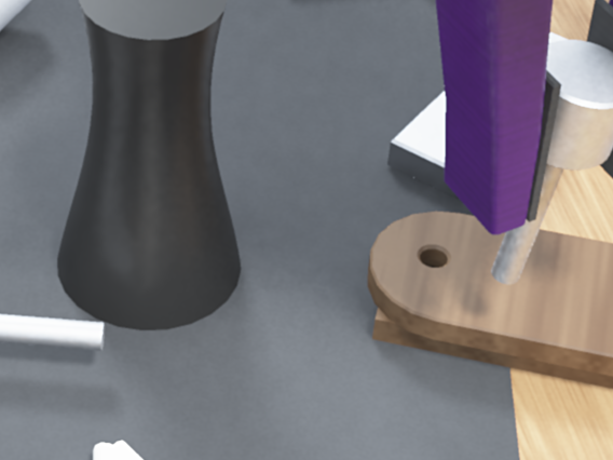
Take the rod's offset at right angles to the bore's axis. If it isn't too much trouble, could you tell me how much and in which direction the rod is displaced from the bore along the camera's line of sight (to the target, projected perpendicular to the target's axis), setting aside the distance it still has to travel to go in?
15.0 mm toward the camera
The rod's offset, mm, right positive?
12.6 mm
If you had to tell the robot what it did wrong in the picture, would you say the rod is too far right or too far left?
I'd say it's too far right.
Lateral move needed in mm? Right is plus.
-12.6 mm
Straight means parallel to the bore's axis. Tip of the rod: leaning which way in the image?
Left
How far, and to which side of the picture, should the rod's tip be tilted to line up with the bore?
7° to the right
